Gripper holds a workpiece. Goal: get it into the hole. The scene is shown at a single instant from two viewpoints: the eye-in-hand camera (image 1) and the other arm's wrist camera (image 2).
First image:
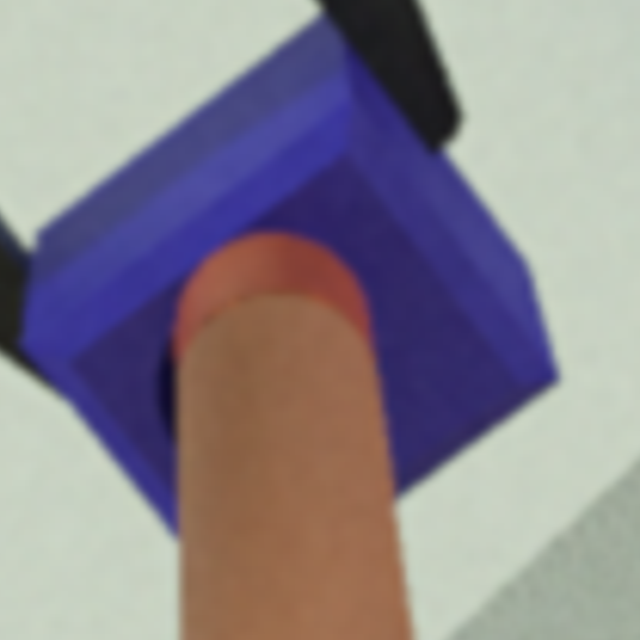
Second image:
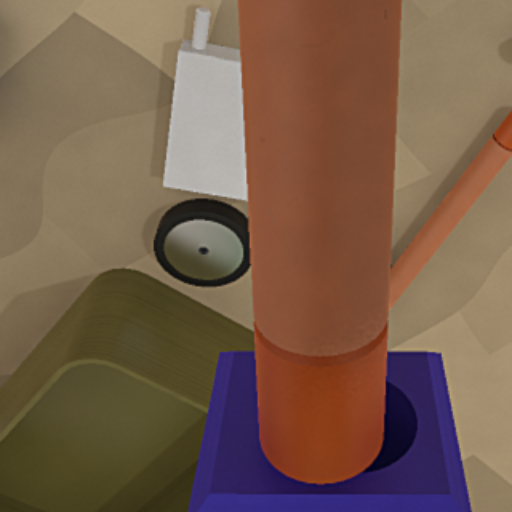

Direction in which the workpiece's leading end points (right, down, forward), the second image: [0.00, 0.91, 0.41]
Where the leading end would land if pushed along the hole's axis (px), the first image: (272, 323)
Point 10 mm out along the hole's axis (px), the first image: (261, 438)
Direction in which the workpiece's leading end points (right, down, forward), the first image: [-0.01, -0.44, 0.90]
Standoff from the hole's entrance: 0.3 mm
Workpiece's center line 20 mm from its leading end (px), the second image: (320, 246)
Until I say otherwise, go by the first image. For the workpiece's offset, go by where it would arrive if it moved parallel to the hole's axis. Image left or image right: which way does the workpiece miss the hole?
Image right
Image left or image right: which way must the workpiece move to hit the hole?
Image left
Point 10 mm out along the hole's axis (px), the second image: (355, 331)
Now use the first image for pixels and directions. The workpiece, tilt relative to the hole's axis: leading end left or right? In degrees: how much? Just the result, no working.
0 deg
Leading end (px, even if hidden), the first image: (272, 324)
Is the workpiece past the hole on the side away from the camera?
No
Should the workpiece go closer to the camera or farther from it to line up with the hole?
Farther
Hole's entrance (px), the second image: (353, 419)
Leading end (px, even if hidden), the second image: (321, 438)
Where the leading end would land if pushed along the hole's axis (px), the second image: (321, 441)
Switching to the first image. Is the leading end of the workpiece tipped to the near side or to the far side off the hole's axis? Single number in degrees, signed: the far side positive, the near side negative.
0
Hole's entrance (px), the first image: (258, 387)
